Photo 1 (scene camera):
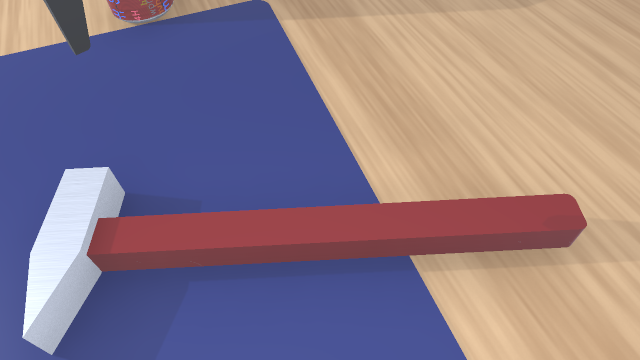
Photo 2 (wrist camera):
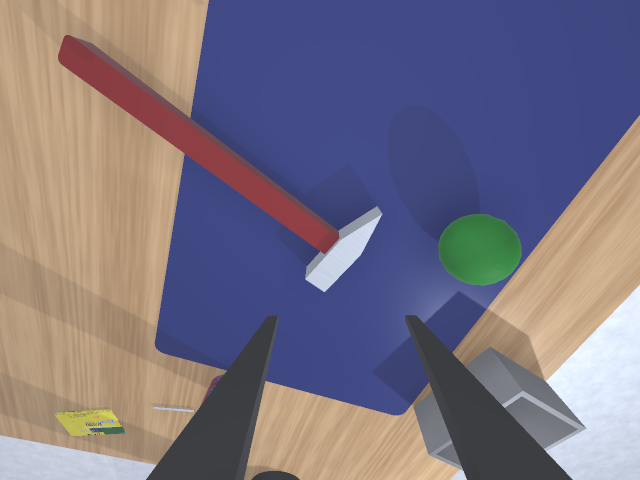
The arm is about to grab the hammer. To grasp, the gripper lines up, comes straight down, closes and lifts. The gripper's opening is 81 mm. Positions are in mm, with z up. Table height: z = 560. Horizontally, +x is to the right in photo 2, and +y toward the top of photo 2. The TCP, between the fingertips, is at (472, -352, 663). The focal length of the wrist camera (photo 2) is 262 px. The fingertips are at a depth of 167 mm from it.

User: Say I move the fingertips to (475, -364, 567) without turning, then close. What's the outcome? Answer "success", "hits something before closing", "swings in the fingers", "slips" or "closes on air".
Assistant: swings in the fingers
